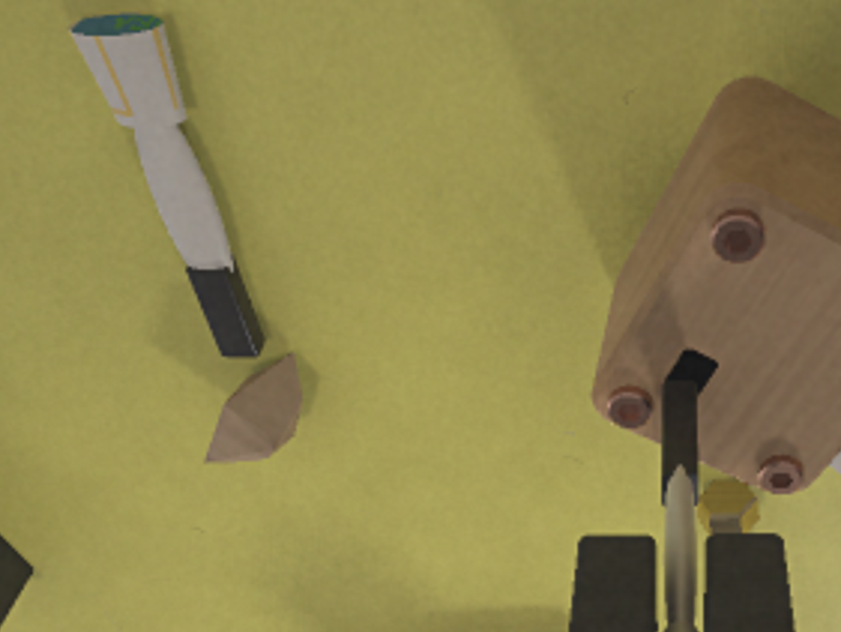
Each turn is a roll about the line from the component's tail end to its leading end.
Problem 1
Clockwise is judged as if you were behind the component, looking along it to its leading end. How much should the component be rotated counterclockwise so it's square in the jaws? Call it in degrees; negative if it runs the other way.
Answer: 0
